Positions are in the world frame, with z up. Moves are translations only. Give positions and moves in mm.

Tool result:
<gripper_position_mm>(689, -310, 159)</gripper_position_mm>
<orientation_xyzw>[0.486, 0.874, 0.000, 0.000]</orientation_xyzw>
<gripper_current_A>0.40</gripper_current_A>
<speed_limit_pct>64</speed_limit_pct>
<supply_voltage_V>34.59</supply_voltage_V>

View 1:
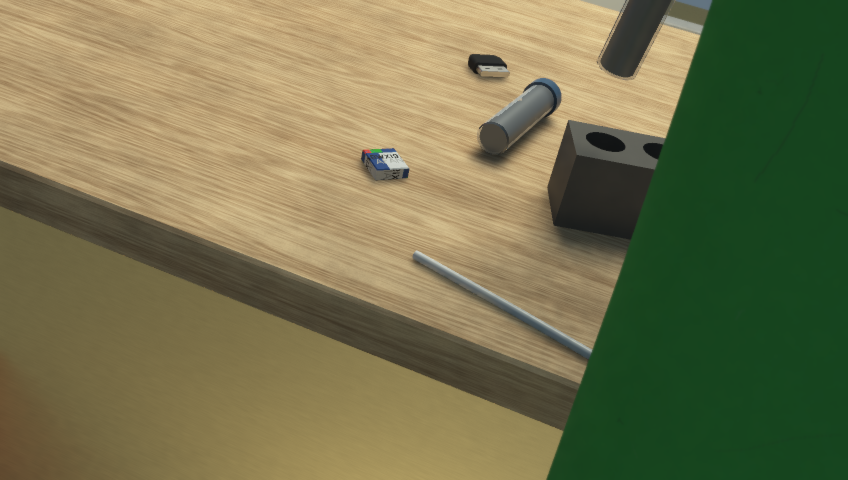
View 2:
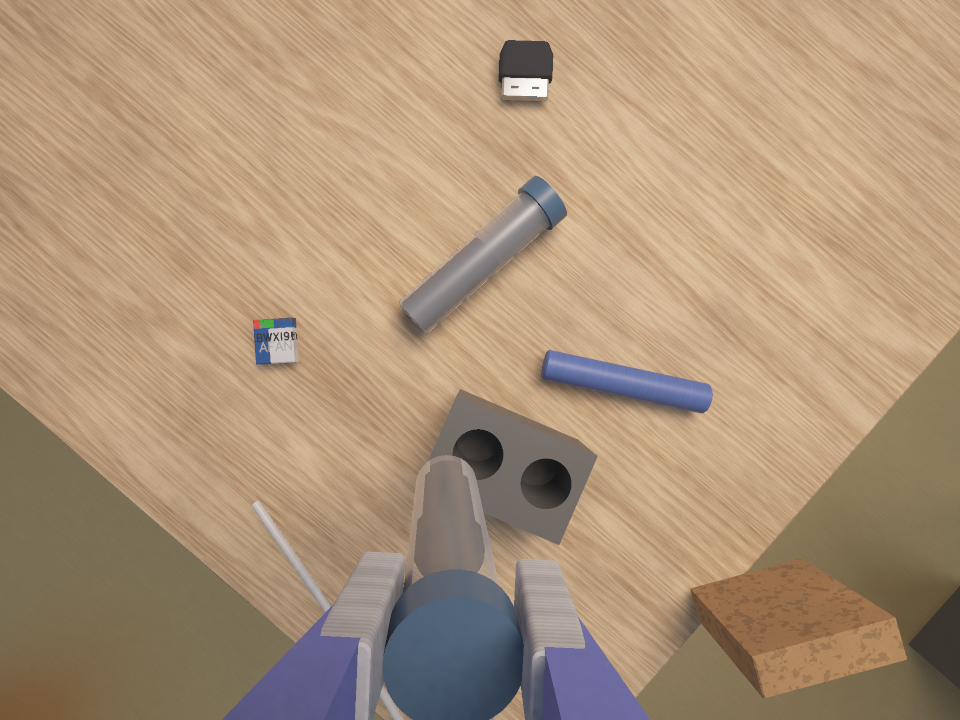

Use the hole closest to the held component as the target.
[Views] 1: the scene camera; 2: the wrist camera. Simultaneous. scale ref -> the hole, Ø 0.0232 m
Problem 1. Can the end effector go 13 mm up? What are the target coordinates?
(689, -310, 172)
